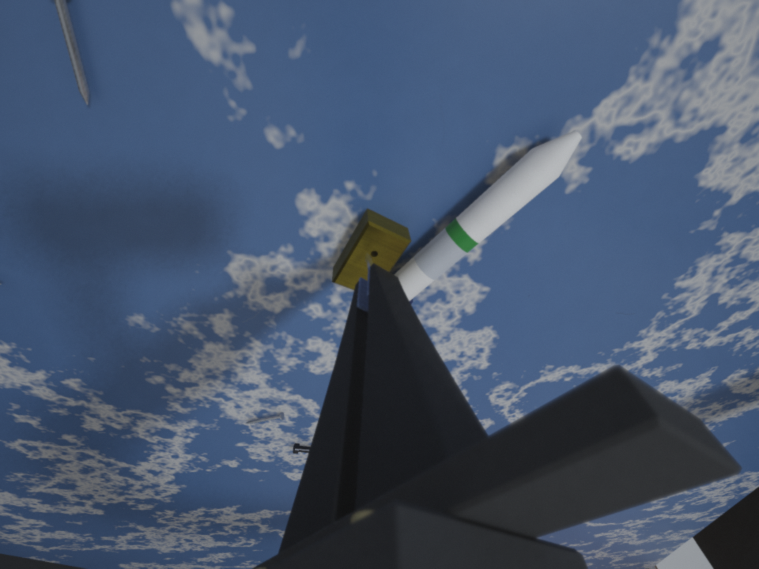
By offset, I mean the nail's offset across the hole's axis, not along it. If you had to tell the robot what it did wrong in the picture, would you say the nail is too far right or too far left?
I'd say it's too far left.
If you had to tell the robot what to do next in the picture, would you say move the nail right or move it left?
I'd say move it right.
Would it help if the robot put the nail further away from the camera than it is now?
Yes
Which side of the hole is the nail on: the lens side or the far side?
the lens side
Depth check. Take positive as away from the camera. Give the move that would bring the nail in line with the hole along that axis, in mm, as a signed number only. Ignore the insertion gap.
+1.6
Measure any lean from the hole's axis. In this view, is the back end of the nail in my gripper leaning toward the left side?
No
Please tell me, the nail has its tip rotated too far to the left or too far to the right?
Too far to the left.
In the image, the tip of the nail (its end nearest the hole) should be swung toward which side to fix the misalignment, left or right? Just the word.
right
